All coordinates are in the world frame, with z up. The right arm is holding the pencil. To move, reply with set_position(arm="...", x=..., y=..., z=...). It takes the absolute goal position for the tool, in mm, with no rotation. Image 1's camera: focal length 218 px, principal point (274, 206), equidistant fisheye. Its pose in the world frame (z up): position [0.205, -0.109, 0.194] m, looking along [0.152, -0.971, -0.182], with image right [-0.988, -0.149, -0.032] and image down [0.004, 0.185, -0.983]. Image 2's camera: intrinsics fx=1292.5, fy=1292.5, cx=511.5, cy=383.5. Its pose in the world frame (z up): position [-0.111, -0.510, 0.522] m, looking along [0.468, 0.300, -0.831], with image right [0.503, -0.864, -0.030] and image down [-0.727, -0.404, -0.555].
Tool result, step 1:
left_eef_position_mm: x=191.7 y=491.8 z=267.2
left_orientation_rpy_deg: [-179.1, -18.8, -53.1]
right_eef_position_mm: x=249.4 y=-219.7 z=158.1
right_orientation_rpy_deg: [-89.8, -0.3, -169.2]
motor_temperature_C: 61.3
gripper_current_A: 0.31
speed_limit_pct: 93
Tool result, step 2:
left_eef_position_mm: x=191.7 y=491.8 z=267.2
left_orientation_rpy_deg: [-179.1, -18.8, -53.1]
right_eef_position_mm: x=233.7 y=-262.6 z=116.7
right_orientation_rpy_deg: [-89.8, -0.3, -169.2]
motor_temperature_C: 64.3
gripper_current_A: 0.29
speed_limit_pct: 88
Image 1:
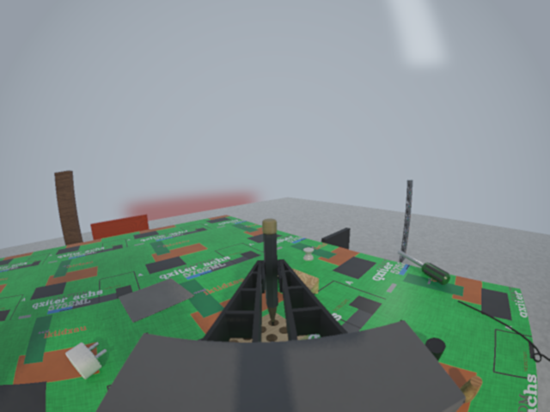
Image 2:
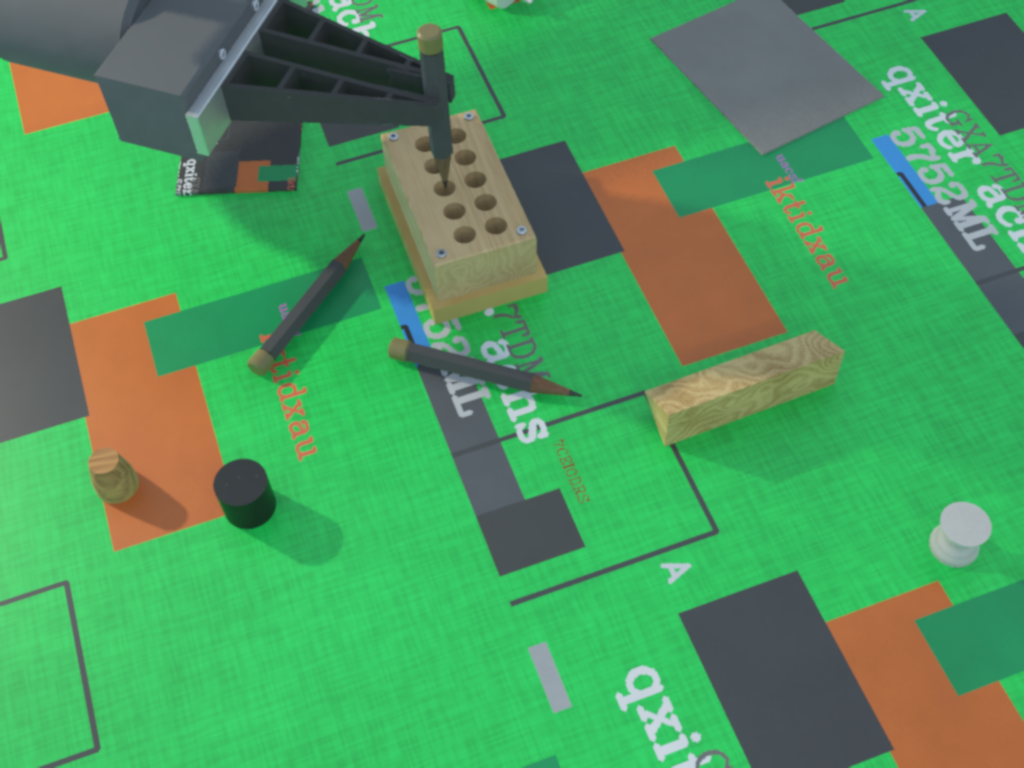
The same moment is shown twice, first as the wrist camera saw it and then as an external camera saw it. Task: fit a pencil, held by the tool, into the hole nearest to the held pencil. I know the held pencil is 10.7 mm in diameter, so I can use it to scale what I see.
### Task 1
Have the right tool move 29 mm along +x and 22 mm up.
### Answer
set_position(arm="right", x=262.7, y=-262.6, z=138.7)
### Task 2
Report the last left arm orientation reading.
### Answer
[-179.1, -18.8, -53.1]
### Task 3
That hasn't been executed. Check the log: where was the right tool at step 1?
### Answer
x=249.4 y=-219.7 z=158.1
